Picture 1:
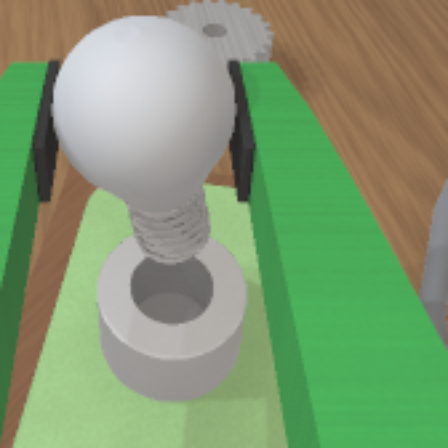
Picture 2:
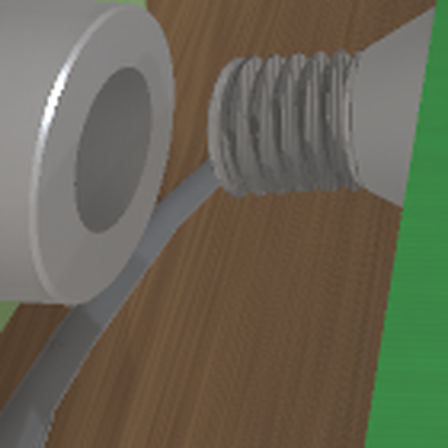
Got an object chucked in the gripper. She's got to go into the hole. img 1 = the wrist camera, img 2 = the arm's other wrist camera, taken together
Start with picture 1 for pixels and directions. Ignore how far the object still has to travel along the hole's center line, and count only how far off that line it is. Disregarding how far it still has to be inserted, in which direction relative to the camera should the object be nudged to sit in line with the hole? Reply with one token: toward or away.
toward

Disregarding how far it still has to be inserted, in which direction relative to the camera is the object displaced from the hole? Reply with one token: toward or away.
away

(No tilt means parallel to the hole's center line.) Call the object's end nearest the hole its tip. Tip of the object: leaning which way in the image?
Right

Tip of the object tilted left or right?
Right
